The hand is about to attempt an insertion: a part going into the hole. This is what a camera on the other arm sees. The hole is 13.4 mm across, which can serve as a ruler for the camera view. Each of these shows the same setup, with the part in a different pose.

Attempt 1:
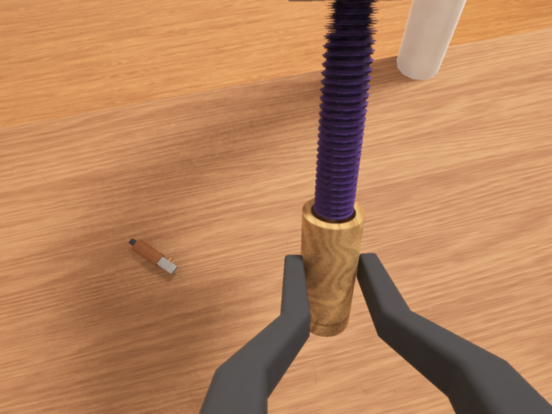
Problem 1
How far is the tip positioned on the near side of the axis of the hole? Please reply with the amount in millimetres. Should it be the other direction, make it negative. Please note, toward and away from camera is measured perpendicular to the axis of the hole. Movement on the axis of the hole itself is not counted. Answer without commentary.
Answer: 0
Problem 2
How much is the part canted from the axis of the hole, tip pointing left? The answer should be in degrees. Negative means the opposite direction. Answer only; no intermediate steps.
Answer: 0

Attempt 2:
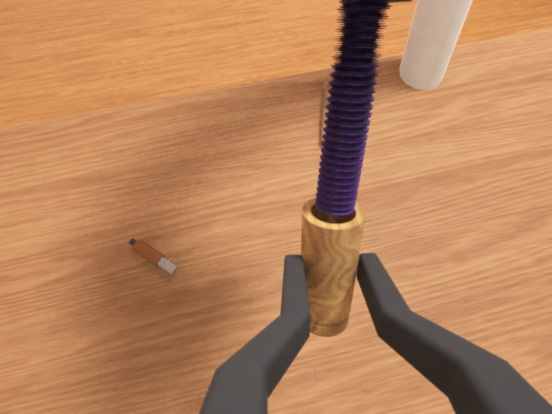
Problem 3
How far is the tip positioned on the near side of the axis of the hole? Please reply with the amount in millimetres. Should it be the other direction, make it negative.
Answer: 0
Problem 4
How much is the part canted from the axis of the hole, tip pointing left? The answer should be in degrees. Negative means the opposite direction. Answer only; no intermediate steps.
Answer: 3

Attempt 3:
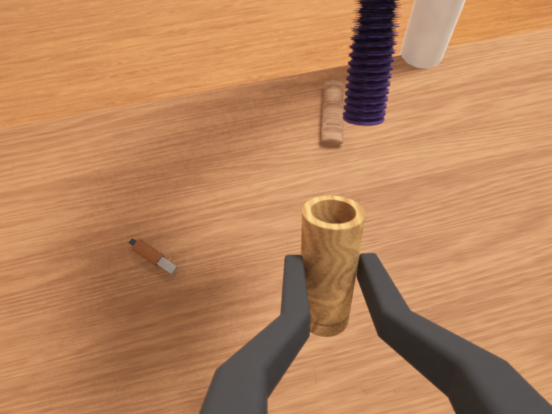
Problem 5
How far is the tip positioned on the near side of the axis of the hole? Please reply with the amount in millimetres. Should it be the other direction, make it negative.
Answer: -11
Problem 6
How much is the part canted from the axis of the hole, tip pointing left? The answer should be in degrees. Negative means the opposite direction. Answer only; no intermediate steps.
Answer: 0

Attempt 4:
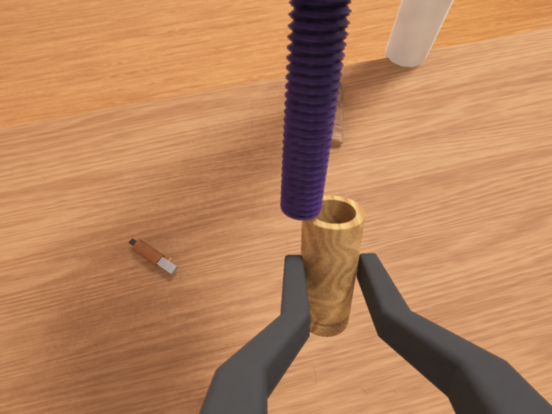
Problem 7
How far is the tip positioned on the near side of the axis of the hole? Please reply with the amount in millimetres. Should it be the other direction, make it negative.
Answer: 4
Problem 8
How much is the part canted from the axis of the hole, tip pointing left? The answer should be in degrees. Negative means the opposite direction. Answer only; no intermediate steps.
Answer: 3

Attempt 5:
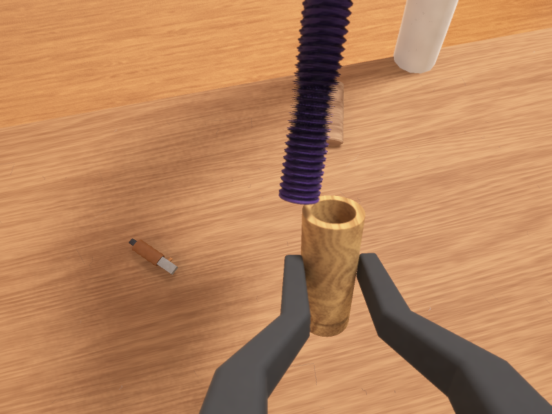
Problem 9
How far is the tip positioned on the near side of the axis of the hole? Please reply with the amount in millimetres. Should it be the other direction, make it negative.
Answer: 4
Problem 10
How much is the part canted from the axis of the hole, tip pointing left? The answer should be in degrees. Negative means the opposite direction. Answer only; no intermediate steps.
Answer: 6

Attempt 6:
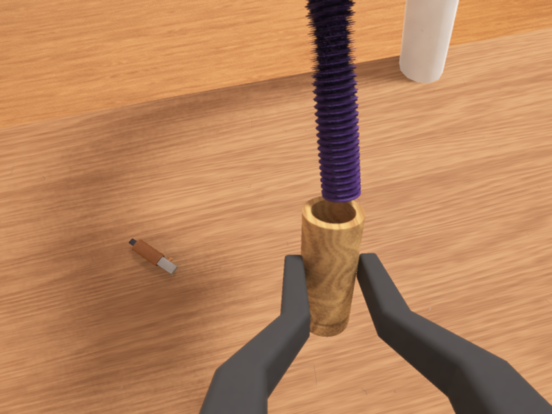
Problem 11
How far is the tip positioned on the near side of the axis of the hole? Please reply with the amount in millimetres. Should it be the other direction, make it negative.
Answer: -4
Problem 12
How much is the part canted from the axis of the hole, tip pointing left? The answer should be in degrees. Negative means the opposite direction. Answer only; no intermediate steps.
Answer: -8

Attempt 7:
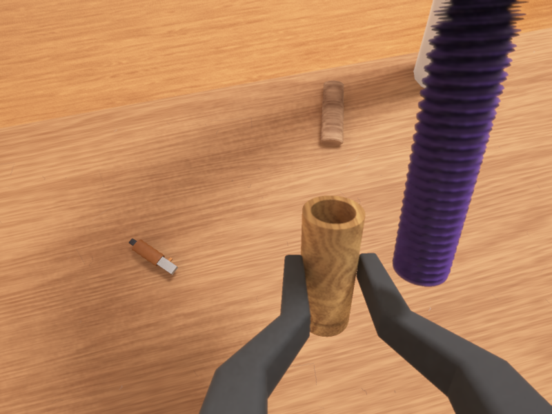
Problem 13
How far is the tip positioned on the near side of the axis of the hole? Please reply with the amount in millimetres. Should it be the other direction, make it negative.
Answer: 20
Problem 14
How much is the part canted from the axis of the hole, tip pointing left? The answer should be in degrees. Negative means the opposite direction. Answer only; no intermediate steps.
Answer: -3

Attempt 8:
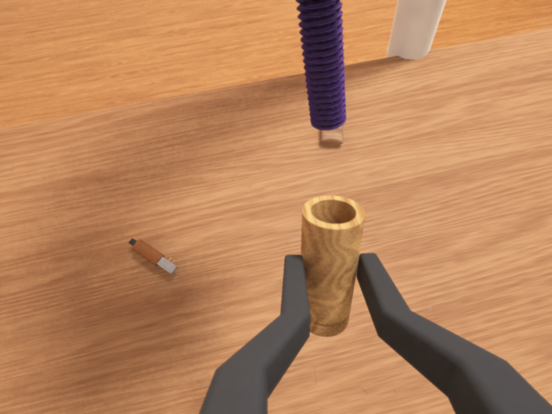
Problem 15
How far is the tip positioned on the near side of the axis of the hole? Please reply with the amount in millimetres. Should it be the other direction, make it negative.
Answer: -24
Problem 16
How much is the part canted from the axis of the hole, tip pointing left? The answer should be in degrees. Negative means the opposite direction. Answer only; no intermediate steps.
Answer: -7
